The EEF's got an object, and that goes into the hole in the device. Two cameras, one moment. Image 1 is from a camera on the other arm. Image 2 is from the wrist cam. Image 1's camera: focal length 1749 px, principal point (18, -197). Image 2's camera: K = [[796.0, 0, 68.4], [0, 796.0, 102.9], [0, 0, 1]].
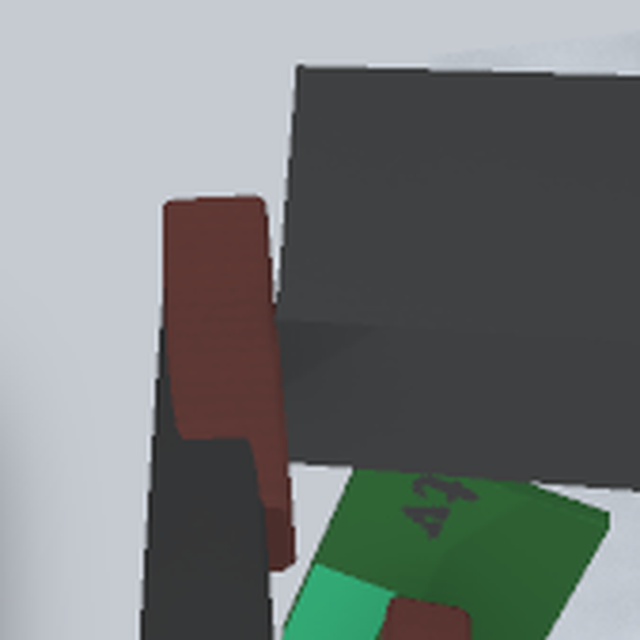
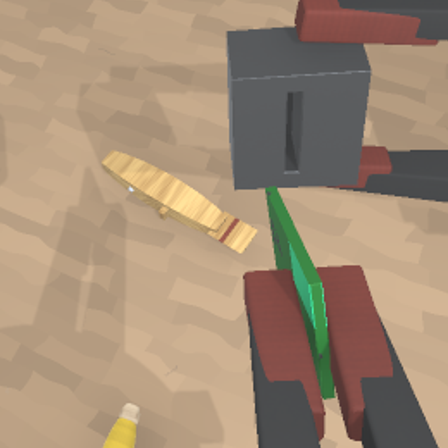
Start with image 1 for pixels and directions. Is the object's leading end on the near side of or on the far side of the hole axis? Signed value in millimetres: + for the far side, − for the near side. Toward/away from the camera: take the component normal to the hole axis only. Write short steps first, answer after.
Image 1: leading end at (489, 475), hole at (499, 328)
Image 2: leading end at (277, 238), hole at (293, 134)
Let g be the gap along the axis, d the offset away from image 1's camera, and s the offset to the right in image 1
s ≈ -0.4 mm
In image 1 it looks 14.0 mm out along the axis: 0.65 g - 0.76 d = 14.0
In image 2 it looks -6.7 mm across the axis (right is positive): -1.0 d - 0.1 s = -6.7
Solving: g = 29.4 mm, d = 6.7 mm
So: 6.7
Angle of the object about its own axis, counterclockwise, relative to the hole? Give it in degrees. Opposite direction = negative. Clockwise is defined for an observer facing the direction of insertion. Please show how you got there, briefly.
Across its leading end, its midline runs from (371, 432) to (610, 518)
Matched to the hole, that would run from (371, 439) to (609, 511)
So it's rolled about 5° counterclockwise
So: 5
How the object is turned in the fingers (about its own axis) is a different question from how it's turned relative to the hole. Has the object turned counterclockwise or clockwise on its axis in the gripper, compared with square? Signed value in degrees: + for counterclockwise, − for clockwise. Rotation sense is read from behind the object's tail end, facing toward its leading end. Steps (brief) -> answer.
Across its leading end, its midline runs from (371, 432) to (610, 518)
Square in the fingers, that would run from (371, 440) to (609, 510)
So it's rolled about 5° counterclockwise
So: 5
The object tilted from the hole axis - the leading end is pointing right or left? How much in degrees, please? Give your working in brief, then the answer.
Leading end at (489, 475)
10 mm back along its center line: (456, 541)
If it were straight, that would be at (488, 537)
The difference has a component of 31.4 px left
At about 10.27 px/mm, that's 31.4 / 10.27 = 3.1 mm
Its tail end leans asin(3.1 / 10) = 18° that way, so its leading end points right
So: right, 18°
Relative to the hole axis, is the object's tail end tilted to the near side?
yes
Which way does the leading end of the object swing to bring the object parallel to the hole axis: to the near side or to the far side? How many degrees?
near side, 8°
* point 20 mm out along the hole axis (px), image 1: (494, 474)
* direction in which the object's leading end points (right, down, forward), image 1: [0.21, -0.85, -0.48]
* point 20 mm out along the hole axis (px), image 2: (305, 201)
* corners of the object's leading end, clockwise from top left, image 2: (264, 187), (275, 185), (289, 285), (279, 287)
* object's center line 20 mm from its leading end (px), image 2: (303, 299)
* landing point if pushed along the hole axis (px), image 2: (262, 135)
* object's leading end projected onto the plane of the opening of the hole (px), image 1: (496, 267)
